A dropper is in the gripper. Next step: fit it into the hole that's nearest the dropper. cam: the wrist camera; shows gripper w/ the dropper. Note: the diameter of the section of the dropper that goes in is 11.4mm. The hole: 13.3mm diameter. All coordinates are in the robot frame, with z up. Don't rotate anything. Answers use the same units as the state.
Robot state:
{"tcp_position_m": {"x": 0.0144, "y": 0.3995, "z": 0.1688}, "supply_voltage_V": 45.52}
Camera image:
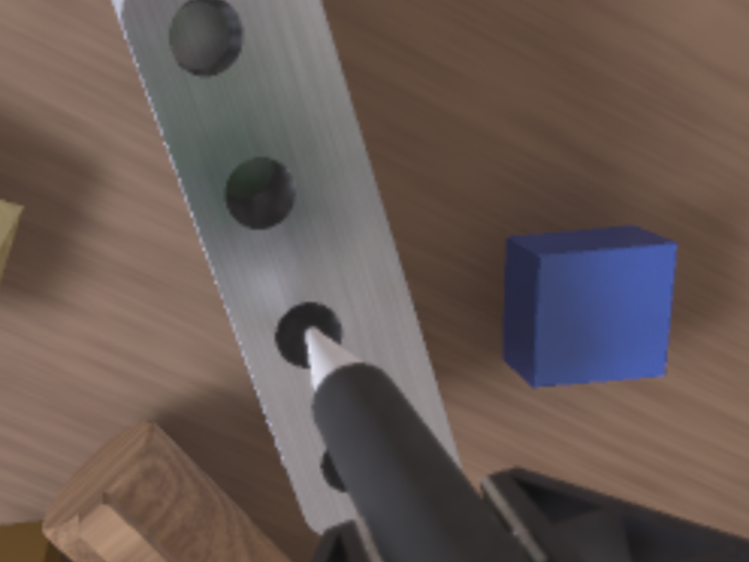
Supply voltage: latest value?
45.52 V

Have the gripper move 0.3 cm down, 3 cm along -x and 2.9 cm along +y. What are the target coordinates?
{"x": -0.0156, "y": 0.4285, "z": 0.1658}
